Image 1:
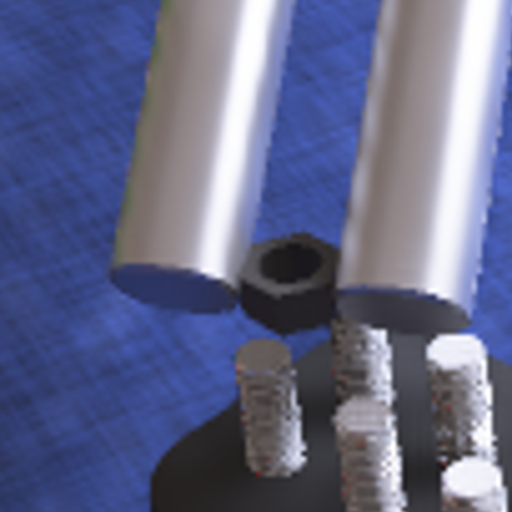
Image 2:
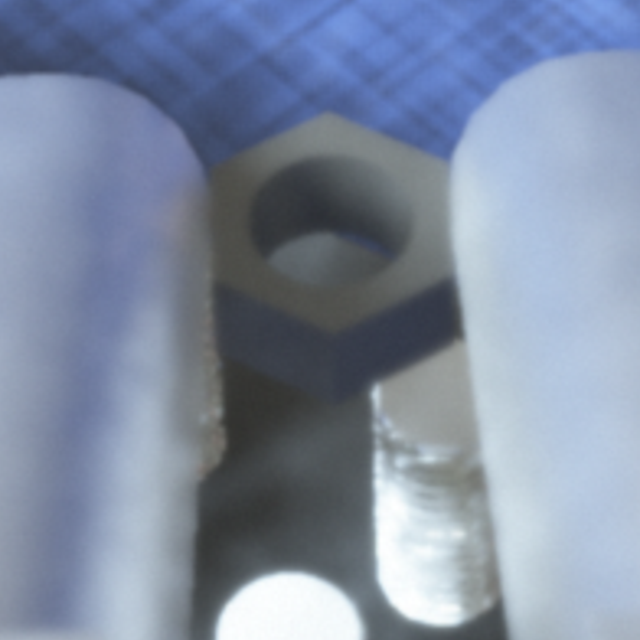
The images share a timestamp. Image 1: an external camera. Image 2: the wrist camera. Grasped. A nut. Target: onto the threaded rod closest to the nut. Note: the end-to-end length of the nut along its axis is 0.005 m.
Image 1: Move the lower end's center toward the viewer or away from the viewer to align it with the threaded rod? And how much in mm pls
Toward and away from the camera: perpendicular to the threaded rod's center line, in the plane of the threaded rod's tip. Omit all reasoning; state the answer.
Away, 2 mm
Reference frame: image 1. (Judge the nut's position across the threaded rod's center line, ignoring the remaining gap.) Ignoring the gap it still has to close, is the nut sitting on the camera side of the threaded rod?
Yes
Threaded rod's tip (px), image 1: [261, 354]
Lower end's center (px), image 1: [296, 305]
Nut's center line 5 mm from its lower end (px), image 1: [290, 264]
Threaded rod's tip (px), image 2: [442, 392]
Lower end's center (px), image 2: [332, 296]
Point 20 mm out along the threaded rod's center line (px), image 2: [439, 83]
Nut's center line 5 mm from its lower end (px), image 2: [331, 221]
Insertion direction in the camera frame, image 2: [0.05, 0.72, 0.69]
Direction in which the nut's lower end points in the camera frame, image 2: [0.03, 0.71, 0.70]
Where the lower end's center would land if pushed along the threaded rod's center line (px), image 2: [336, 394]
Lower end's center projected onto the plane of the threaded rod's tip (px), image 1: [303, 359]
